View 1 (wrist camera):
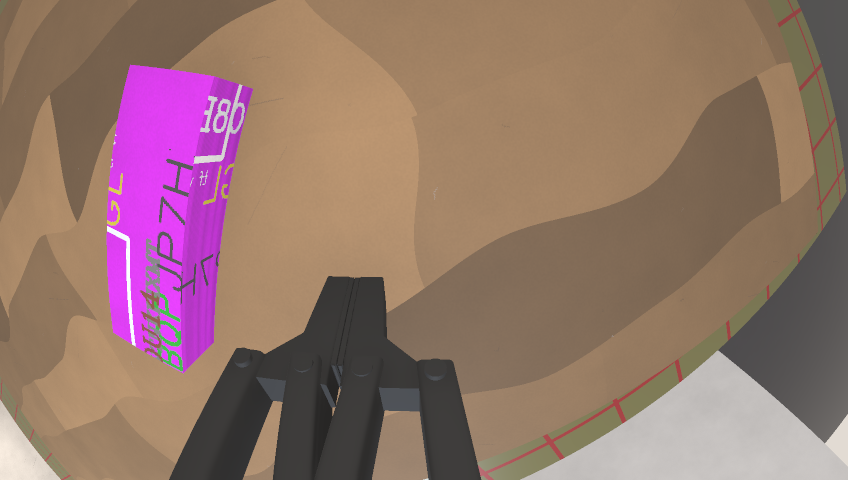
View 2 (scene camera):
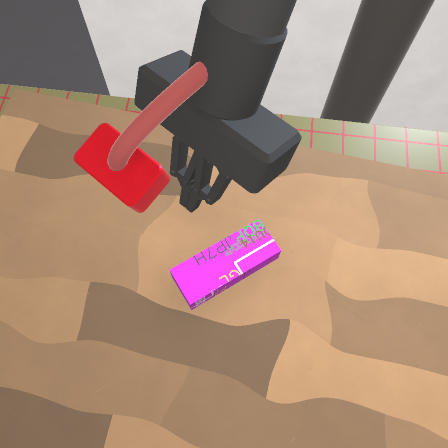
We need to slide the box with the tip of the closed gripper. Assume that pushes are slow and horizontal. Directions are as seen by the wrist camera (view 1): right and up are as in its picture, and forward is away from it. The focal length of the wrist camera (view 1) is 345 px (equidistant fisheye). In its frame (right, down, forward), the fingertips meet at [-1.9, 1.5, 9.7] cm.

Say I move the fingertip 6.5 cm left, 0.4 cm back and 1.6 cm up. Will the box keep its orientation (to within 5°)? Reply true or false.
false

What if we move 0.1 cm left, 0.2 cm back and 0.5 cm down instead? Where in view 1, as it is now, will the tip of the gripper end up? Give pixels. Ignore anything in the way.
[352, 309]

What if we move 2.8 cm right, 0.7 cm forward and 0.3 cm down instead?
[453, 296]
